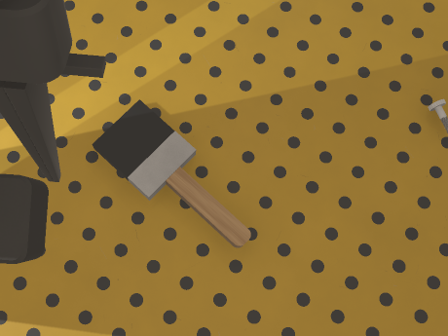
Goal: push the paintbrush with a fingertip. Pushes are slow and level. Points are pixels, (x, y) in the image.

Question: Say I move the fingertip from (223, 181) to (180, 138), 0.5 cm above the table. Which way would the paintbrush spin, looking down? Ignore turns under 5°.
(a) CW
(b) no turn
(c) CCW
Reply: c
